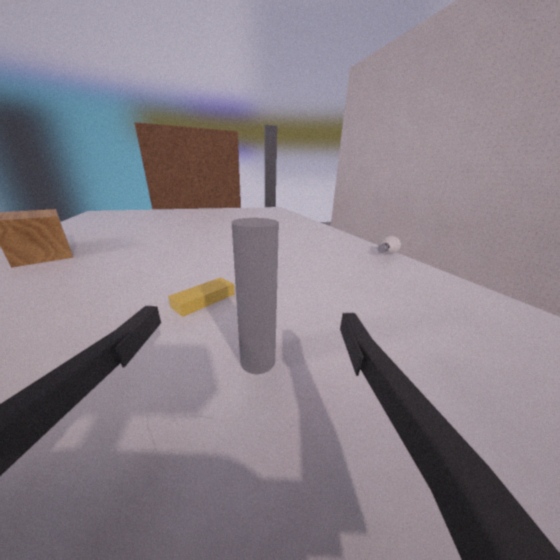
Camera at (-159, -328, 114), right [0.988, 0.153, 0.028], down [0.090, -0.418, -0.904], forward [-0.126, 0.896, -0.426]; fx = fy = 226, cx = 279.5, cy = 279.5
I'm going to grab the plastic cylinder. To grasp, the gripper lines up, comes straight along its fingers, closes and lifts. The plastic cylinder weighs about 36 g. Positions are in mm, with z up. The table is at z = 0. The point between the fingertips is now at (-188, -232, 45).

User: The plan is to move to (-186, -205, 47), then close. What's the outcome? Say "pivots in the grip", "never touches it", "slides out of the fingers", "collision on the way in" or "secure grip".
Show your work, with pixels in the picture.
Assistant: Open fingertips: (188, 287) and (340, 293)
Their height above the table: 47 mm
Way in: clear.
The fingers overlap it by 23 mm from their tips.
Width at the pads: 23 mm
Once gripped, the pads press on it head-on.
Weight: about 36 g
Center of mass: (256, 301)
The pads can hold that.
Answer: secure grip
